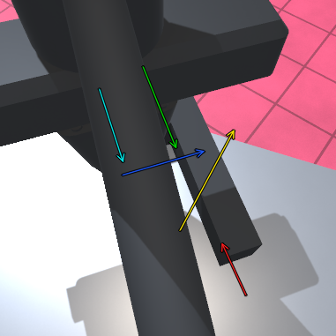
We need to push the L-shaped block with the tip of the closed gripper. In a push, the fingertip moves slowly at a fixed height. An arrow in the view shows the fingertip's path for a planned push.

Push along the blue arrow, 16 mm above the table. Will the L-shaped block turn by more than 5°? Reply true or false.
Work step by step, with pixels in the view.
The push goes from (122, 175) to (203, 151).
In the view, it goes mostly right.
The center of mass is at (183, 160).
The push's line passes through the center of mass.
Pushing right, through the center of mass, slides it with almost no turn.
Answer: false
